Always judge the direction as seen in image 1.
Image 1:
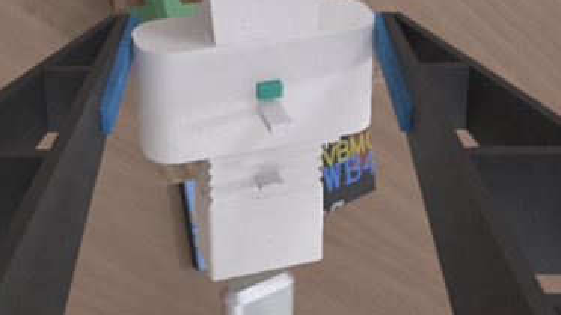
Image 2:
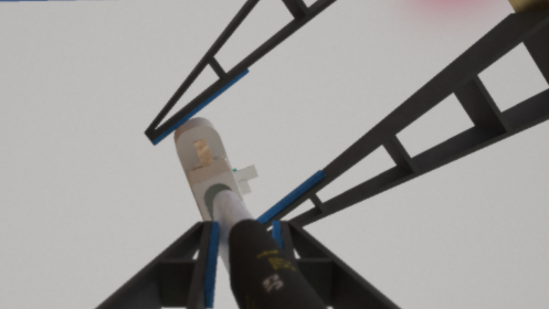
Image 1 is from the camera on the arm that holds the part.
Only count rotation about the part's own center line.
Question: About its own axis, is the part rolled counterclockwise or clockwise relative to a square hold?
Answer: counterclockwise
